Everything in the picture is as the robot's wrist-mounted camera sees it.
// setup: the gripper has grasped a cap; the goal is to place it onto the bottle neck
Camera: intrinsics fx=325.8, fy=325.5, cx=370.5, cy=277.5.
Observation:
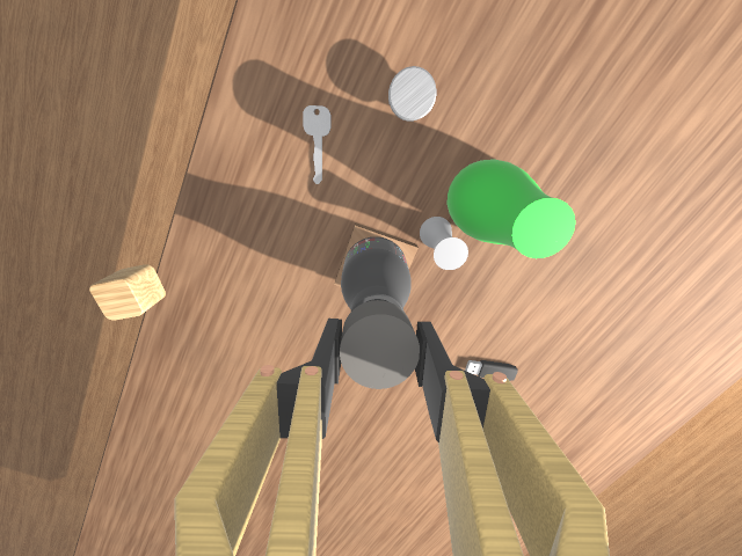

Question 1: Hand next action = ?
Tilt the cap's back end 2.1 deg left and 11.0 deg away from the camera, pivoting on its leading end. Then guide it straight on.
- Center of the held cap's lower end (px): [377, 333]
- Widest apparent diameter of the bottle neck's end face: 53 px
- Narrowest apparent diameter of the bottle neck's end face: 46 px
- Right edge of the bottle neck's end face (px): [403, 318]
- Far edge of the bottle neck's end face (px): [378, 341]
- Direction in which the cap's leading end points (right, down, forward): [-0.03, -0.21, 0.98]
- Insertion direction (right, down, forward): [0.00, -0.39, 0.92]
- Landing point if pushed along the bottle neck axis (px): [376, 319]
